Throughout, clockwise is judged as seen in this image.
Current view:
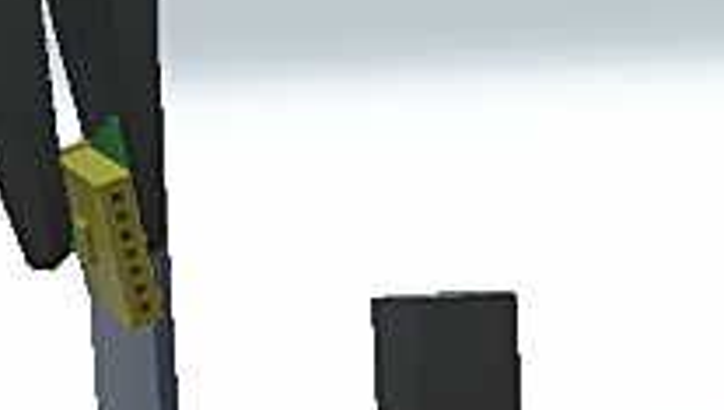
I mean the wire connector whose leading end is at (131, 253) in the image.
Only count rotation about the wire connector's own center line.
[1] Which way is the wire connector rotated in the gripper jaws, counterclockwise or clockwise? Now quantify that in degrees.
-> Counterclockwise, 21.9°
